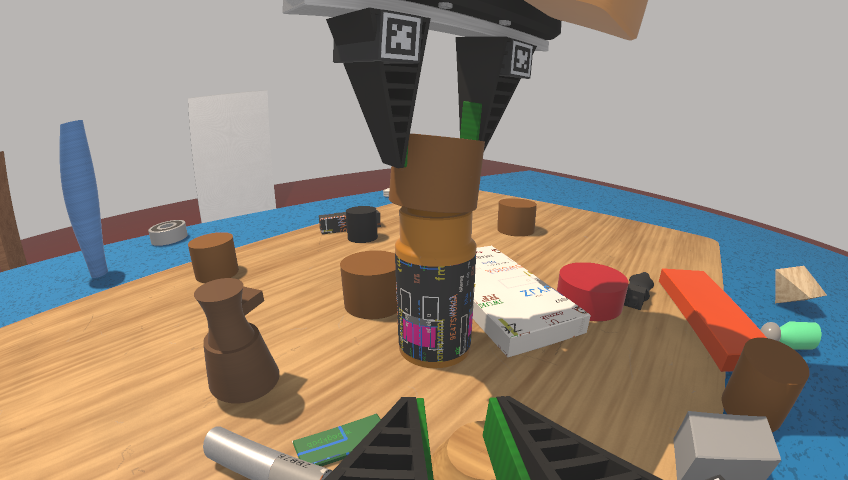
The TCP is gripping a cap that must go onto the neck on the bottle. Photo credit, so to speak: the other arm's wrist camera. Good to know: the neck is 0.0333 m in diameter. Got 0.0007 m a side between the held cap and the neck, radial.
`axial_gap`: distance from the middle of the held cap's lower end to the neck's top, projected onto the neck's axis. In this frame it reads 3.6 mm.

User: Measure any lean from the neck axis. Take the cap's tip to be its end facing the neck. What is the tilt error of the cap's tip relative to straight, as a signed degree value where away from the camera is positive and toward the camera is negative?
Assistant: -4°

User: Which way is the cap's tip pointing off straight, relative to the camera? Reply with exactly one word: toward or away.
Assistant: toward

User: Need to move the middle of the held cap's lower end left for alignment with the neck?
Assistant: no

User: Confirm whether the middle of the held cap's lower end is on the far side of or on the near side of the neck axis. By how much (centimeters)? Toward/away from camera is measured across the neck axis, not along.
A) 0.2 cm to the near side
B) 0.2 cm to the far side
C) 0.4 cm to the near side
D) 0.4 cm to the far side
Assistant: C

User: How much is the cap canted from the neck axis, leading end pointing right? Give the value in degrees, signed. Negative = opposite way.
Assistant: -6

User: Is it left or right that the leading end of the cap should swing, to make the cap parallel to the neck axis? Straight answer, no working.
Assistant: right

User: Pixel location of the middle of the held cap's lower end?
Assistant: [432, 203]

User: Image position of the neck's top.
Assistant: [435, 208]

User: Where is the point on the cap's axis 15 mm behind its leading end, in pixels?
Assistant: [436, 169]

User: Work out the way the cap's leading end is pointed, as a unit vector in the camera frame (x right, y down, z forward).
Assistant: [-0.10, 0.96, 0.28]

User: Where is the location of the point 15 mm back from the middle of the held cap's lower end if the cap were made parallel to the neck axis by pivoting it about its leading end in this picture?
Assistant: [432, 169]

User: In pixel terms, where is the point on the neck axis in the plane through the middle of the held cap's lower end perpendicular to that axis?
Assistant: [435, 200]

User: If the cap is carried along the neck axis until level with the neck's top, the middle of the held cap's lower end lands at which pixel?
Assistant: [432, 210]
